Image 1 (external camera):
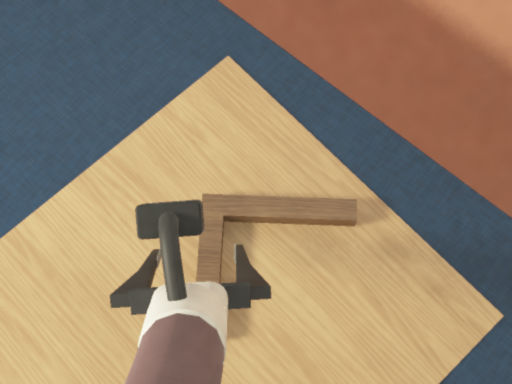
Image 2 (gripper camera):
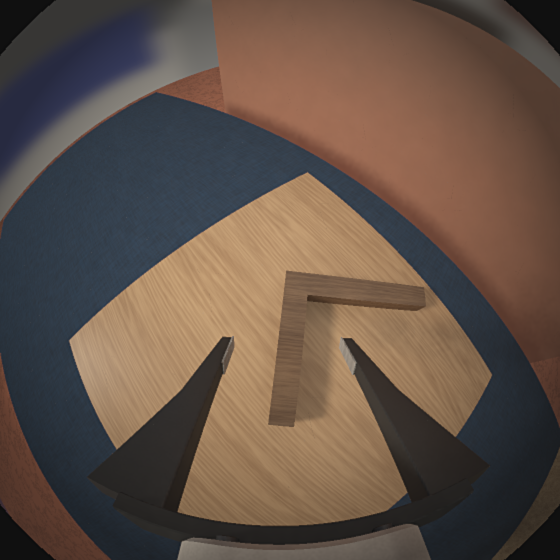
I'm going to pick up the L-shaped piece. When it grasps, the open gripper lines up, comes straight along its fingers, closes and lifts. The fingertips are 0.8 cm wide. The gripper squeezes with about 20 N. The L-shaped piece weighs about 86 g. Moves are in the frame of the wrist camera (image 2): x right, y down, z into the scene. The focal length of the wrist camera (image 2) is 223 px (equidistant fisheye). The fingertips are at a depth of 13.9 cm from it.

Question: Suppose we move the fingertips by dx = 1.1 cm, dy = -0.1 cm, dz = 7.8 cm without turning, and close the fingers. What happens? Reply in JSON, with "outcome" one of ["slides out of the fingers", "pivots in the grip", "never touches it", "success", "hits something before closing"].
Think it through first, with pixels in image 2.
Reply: Open fingertips: [261, 319] and [330, 319]
Their height above the table: 1.3 cm
Way in: clear.
The fingers overlap it by 1.2 cm from their tips.
Width at the pads: 2.4 cm
Once gripped, the pads press on it about 5° from head-on.
Weight: about 86 g
Center of mass: [331, 320]
The pads can hold that.
Answer: {"outcome": "success"}

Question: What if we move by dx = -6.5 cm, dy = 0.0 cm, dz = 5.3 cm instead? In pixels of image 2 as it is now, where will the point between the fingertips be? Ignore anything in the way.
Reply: [213, 324]

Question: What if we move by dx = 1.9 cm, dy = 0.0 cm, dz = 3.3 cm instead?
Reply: [310, 331]
